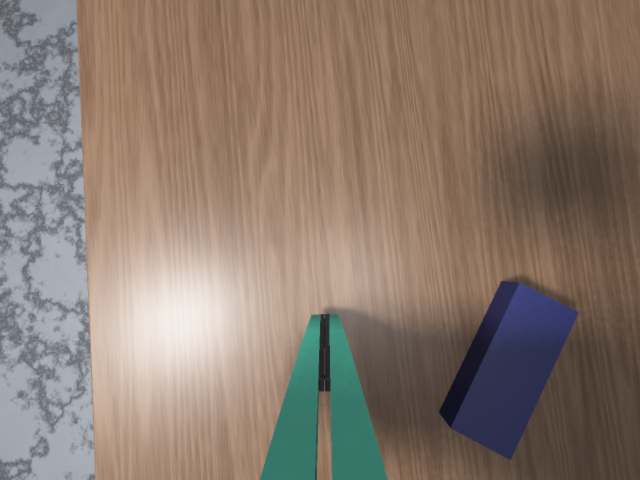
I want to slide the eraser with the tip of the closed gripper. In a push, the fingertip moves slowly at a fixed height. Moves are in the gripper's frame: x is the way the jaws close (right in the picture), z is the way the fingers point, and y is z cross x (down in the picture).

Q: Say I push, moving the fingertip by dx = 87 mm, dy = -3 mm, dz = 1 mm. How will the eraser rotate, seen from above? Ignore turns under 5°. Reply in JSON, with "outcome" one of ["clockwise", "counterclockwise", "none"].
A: {"outcome": "clockwise"}

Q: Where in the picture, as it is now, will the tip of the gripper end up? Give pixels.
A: (551, 307)

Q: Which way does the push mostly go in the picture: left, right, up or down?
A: right

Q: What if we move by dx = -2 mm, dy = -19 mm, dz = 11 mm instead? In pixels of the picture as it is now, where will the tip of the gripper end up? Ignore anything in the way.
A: (319, 262)
